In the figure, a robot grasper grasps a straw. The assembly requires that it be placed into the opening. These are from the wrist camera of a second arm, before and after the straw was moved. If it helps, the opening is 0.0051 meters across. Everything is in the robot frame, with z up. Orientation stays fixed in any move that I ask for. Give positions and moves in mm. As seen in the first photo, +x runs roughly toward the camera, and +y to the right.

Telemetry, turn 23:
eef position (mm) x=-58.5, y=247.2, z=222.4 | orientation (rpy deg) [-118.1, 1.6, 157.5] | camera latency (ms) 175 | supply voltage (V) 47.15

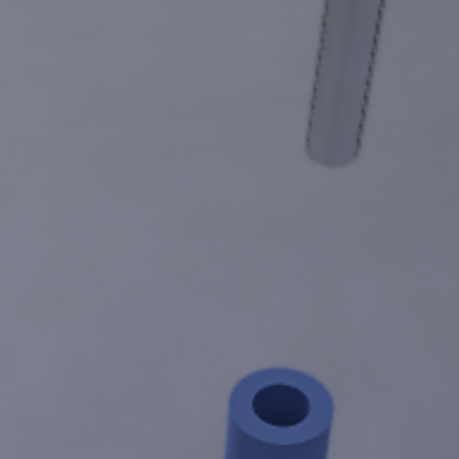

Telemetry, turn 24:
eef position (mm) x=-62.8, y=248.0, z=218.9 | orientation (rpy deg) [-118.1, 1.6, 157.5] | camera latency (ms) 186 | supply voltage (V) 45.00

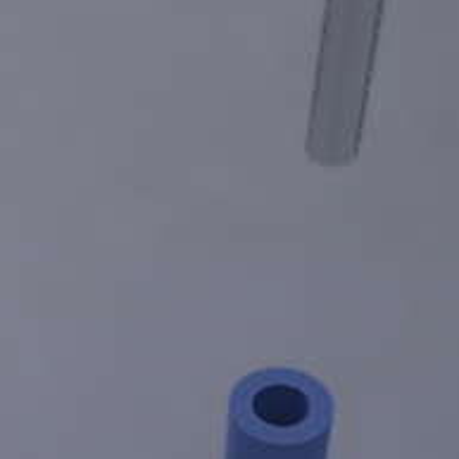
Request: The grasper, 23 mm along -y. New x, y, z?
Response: x=-62.8, y=225.0, z=218.9
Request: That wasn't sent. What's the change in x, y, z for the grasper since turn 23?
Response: x=-4.3, y=0.8, z=-3.5
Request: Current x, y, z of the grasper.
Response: x=-62.8, y=248.0, z=218.9
